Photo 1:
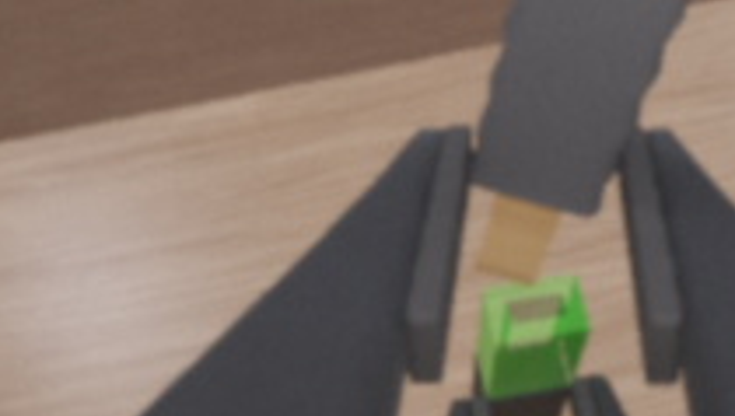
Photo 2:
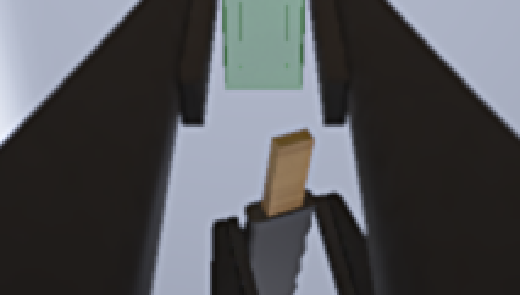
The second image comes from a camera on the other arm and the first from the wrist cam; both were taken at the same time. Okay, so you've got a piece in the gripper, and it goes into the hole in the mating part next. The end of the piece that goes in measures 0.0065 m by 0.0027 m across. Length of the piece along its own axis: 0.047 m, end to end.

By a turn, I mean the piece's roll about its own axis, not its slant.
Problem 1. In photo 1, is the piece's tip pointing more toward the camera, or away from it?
Away
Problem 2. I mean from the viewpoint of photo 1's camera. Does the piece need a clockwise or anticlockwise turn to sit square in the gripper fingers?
Anticlockwise
